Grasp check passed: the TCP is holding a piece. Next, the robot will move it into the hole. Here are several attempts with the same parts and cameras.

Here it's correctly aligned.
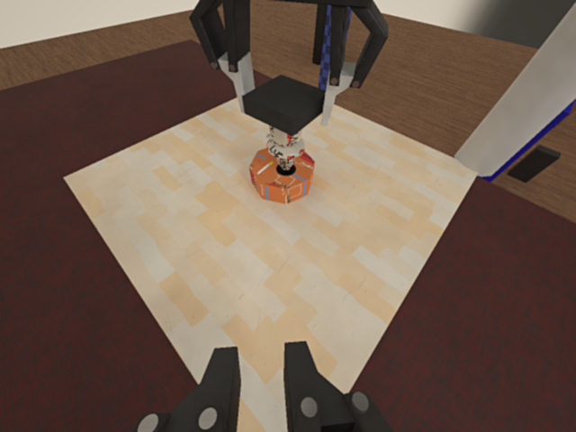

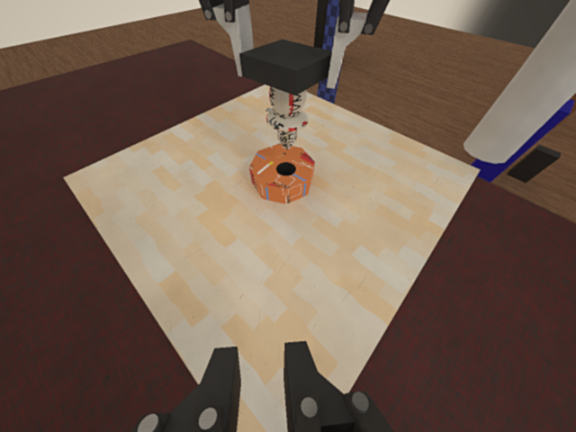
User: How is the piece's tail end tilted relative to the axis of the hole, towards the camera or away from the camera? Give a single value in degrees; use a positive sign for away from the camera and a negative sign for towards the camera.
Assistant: 3
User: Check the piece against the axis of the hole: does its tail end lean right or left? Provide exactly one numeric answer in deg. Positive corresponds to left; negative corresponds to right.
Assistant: -1
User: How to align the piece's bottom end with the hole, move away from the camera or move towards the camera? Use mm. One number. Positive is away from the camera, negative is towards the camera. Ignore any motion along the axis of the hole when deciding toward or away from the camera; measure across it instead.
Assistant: -3.4
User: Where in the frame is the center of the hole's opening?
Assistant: (286, 168)
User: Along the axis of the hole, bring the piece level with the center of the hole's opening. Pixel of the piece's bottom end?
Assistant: (286, 166)

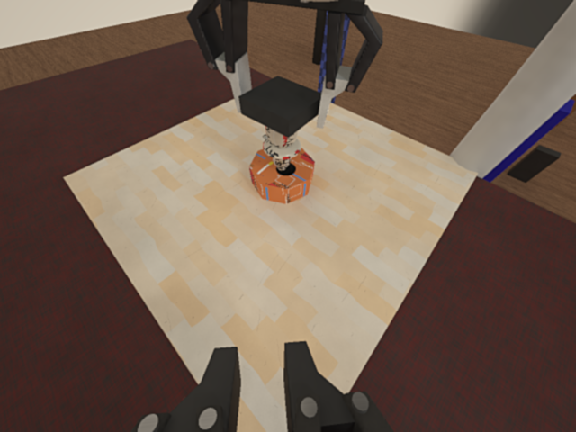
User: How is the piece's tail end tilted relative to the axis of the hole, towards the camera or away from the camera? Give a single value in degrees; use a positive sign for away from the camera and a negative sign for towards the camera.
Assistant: 0
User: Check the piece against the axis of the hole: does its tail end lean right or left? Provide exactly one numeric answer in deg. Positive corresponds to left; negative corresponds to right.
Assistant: -1
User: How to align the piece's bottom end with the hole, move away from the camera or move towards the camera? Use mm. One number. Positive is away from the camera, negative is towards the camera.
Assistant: -1.5
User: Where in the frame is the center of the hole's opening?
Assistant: (286, 168)
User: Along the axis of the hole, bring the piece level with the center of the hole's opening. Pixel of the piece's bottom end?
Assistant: (281, 168)

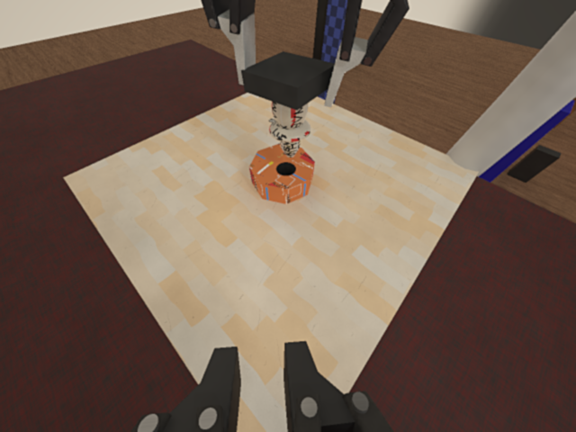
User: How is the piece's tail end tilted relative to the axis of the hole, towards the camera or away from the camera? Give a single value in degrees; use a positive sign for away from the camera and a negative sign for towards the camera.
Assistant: 2
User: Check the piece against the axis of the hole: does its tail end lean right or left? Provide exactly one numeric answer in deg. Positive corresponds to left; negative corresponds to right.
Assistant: 2
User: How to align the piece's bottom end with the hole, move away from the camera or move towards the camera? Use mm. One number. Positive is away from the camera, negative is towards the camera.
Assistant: 1.1
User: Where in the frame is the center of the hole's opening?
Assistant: (286, 168)
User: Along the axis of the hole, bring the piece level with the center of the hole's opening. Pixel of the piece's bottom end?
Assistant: (290, 169)

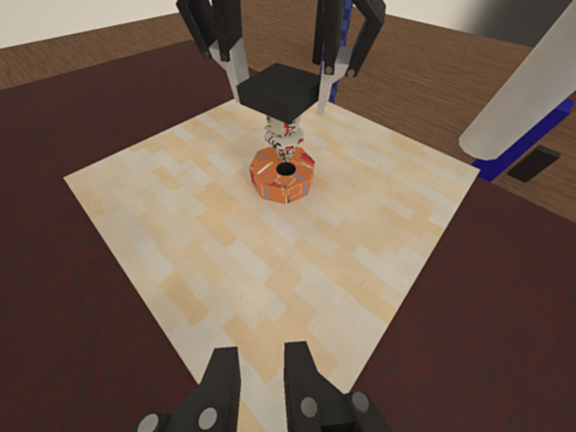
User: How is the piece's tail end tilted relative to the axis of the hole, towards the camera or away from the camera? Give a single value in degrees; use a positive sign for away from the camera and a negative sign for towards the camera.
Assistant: -1
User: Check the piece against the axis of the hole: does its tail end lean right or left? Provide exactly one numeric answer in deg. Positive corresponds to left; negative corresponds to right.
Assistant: 3
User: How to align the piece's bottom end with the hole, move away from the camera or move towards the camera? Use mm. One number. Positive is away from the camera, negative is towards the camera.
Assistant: -4.3
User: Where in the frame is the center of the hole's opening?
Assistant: (286, 168)
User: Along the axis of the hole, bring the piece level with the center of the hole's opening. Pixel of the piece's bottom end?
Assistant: (286, 166)

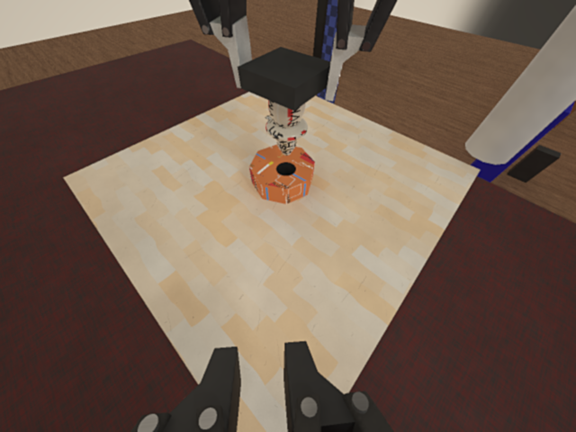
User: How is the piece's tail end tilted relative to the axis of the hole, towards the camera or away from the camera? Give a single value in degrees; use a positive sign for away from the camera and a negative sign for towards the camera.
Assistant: 0
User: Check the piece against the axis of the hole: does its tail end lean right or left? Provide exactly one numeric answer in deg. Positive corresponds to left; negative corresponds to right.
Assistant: 0
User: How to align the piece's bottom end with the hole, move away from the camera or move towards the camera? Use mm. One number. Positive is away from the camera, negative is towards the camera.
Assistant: 0.3
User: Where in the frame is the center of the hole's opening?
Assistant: (286, 168)
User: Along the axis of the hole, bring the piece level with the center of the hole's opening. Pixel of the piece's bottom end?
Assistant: (286, 169)

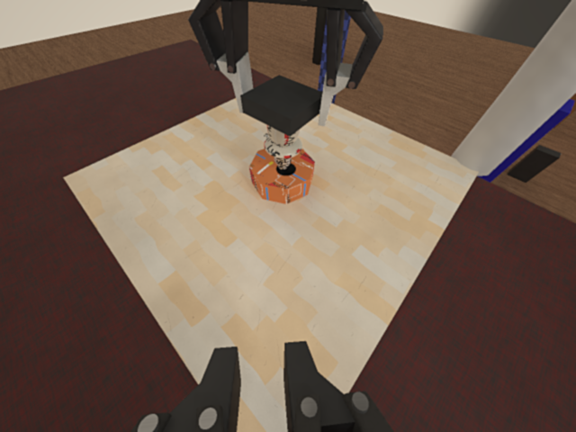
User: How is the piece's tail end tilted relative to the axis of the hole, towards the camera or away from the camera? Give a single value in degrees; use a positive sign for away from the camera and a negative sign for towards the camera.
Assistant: 0
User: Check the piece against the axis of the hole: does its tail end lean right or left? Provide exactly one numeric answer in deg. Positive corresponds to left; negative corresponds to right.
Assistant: -1
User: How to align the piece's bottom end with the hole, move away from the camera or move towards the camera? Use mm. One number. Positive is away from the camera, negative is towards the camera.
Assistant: -3.2
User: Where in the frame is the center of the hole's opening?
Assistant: (286, 168)
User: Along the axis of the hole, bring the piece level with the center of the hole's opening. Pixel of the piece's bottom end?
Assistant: (282, 166)
